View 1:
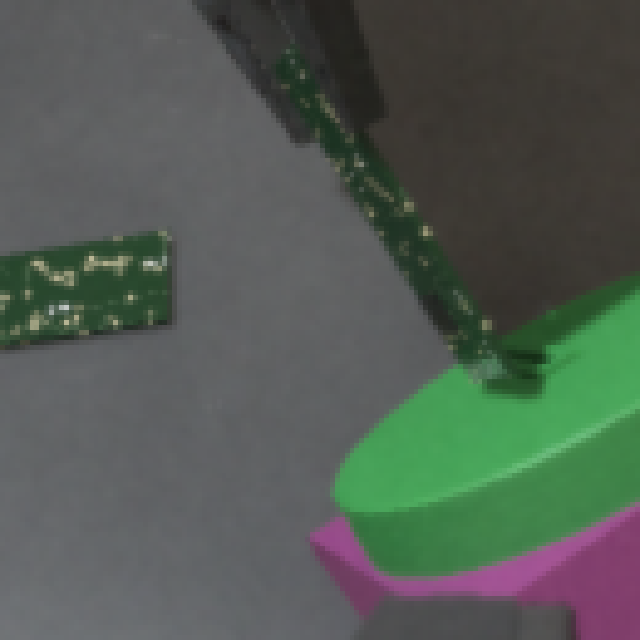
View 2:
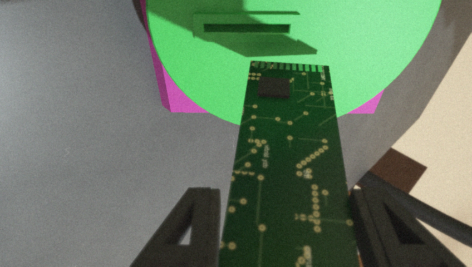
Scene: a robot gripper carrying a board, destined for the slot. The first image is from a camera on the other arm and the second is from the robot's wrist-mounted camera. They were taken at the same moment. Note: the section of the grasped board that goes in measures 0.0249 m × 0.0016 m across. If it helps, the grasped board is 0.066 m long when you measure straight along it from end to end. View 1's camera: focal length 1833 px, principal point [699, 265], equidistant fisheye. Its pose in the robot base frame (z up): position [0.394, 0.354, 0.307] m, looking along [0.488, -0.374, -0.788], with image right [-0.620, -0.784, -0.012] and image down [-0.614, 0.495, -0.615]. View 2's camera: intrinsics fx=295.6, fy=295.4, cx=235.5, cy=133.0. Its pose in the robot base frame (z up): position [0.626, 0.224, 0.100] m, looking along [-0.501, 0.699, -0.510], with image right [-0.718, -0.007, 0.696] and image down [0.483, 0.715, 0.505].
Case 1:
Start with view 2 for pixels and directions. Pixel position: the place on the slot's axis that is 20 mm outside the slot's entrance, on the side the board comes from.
[248, 63]

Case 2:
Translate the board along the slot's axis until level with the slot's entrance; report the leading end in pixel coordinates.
[287, 60]

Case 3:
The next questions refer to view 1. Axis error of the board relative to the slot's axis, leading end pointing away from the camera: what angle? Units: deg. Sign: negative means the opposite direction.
-6

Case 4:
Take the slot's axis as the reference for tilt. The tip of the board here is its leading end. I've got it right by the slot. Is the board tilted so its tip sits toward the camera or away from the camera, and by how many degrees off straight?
Tip toward the camera, 6°

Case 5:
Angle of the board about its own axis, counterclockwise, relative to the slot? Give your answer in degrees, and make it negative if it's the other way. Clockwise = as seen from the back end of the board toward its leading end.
0

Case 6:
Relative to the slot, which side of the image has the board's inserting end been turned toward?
Right

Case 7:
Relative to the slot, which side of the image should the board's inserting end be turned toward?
Left

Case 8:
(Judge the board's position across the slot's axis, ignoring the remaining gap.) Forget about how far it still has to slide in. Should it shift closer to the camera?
No

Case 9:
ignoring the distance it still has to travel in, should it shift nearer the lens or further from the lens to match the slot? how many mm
further from the lens, 16.4 mm

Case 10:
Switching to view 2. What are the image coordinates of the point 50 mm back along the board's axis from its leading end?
[288, 200]

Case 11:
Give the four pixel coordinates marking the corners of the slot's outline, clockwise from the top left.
[203, 24], [289, 24], [288, 33], [204, 32]

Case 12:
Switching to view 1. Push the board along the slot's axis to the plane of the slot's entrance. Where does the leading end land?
[503, 392]

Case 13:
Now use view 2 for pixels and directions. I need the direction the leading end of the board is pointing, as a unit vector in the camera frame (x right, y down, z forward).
[0.13, -0.72, 0.68]

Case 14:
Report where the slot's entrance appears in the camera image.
[246, 28]

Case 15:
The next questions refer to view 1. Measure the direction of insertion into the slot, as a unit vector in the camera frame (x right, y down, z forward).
[0.44, 0.87, 0.23]

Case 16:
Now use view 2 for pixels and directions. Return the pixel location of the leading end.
[289, 64]

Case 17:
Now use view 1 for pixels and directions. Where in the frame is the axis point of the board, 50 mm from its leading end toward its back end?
[336, 129]

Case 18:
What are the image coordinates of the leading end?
[496, 378]

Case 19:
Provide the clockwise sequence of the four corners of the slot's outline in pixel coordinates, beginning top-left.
[495, 355], [507, 348], [558, 356], [545, 364]

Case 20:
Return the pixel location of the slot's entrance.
[525, 355]

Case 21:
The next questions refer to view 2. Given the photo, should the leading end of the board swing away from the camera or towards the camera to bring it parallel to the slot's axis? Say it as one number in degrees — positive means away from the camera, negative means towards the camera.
1

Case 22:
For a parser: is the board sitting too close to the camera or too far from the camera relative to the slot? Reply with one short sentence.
It is too far from the camera.
